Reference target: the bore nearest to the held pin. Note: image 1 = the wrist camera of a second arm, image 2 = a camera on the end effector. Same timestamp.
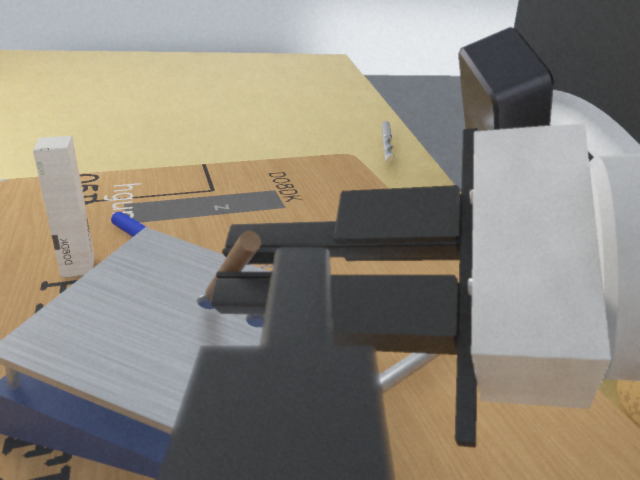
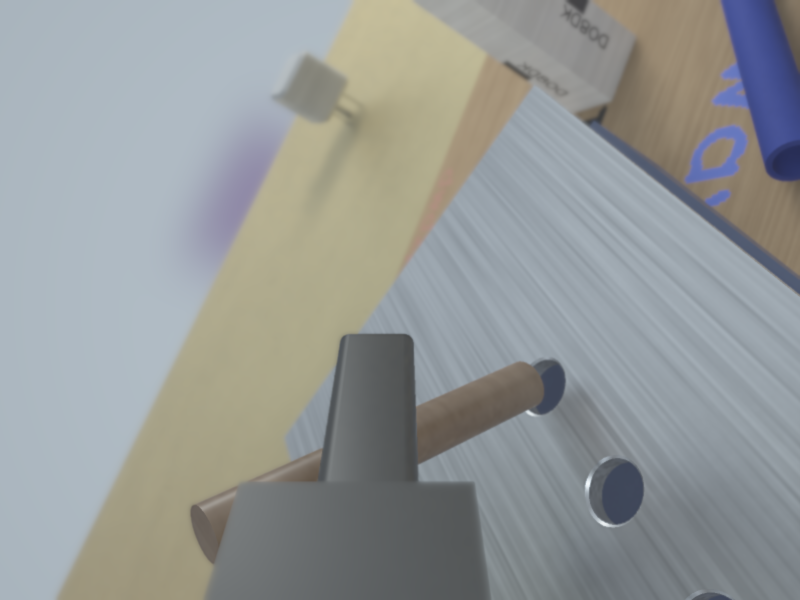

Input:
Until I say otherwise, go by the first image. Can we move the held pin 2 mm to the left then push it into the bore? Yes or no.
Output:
No. Tilt the held pin's rear end 10° to the left and 32° further from the camera, pivoting on its tip. Then make that move, and slide it straight in.
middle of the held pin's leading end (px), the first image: (214,293)
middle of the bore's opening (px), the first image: (208,301)
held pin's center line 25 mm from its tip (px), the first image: (227,273)
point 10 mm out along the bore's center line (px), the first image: (211,284)
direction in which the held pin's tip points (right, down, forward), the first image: [-0.38, 0.40, 0.83]
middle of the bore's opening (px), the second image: (541,386)
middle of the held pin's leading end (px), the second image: (525,384)
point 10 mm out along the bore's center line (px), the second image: (502,371)
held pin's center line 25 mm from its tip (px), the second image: (414,436)
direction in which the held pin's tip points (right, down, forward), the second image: [0.77, -0.26, 0.58]
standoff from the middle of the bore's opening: 6 mm
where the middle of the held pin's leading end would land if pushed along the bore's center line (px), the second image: (547,392)
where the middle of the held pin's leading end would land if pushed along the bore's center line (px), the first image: (212,302)
